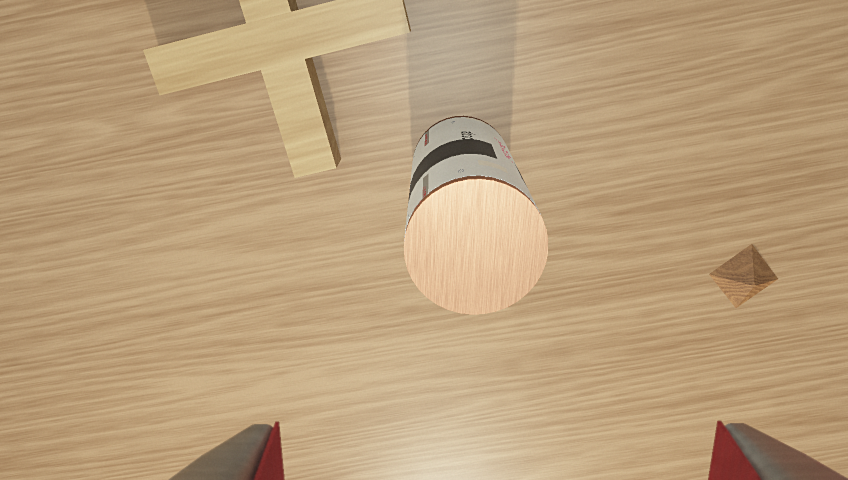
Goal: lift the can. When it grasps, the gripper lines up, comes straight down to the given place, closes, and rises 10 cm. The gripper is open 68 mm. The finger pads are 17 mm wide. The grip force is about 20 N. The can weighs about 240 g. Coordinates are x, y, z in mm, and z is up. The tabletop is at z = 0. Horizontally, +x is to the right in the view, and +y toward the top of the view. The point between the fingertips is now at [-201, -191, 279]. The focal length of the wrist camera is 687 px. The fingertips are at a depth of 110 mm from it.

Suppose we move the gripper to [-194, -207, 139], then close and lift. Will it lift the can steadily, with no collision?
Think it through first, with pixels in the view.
Open fingertips: [384, 253] and [573, 252]
Their height above the table: 139 mm
Way in: clear.
Between the pads: nothing. They close 5 mm short of it.
Answer: No.
